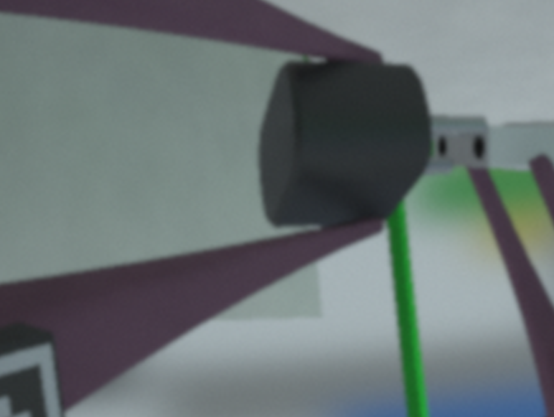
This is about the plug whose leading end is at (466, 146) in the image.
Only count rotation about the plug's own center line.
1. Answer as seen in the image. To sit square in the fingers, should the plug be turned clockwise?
Yes
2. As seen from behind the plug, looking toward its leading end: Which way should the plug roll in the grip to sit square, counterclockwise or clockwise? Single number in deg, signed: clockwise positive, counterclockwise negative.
28
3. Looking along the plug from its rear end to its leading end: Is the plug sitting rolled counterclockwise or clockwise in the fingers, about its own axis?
Counterclockwise
